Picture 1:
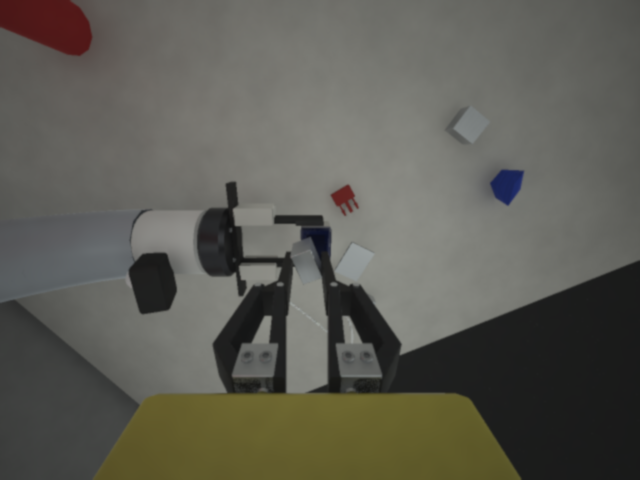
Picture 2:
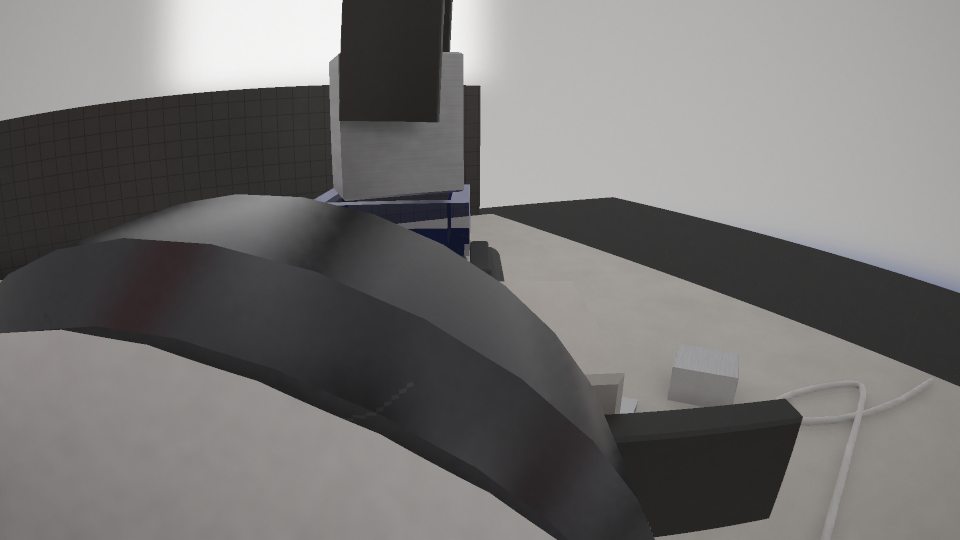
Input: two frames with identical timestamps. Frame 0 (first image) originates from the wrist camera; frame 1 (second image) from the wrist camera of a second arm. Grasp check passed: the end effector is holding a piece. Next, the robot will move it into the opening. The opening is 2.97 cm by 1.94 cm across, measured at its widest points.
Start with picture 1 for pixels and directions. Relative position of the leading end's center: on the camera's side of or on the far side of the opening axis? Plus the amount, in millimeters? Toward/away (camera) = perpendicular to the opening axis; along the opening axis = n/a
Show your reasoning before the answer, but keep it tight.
Picture 1: leading end at [307, 252], opening at [315, 249]
Picture 2: leading end at [395, 190], opening at [392, 194]
Let g be the gap along the axis, d the offset away from picture 1's camera, and s the offset to the right in picture 1
s ≈ -9.0 mm
In picture 1 it looks 2.1 mm out along the axis: 0.38 g + 0.93 d + 0.05 s = 2.1
In picture 2 it looks 0.9 mm out along the axis: 0.99 g - 0.02 d + 0.15 s = 0.9
Solving: g = 2.3 mm, d = 1.8 mm
Answer: 1.8 mm to the far side
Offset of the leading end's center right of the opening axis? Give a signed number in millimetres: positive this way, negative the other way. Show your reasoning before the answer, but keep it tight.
Leading end at [307, 252], opening at [315, 249]
Gap along the axis ≈ 2.3 mm
Pushed straight in, it lands at [307, 251]
Its miss has a component of 8.9 px left
Scale that way ≈ 0.99 px/mm
Offset = 8.9 / 0.99 = 9.0 mm
Answer: -9.0
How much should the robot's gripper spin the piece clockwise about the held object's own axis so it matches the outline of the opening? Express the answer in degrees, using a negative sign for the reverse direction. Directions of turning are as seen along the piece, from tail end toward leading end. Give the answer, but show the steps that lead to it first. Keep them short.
Across its leading end, its midline runs from [299, 255] to [315, 249]
Matched to the opening, that would run from [298, 252] to [315, 252]
So it's rolled about 22° counterclockwise
Answer: 22
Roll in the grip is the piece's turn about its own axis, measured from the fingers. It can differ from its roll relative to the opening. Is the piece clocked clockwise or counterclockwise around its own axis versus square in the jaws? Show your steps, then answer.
Across its leading end, its midline runs from [299, 255] to [315, 249]
Square in the fingers, that would run from [298, 252] to [315, 252]
So it's rolled about 22° counterclockwise
Answer: Counterclockwise
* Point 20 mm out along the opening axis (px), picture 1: [316, 257]
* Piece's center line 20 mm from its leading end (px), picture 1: [306, 261]
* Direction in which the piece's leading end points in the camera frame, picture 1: [0.01, -0.34, 0.94]
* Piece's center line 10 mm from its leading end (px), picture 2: [394, 150]
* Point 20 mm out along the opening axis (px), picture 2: [390, 118]
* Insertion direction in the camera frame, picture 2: [0.01, 0.95, 0.30]
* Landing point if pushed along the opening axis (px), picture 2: [396, 199]
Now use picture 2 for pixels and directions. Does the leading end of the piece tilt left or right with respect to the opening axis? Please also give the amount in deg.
0°
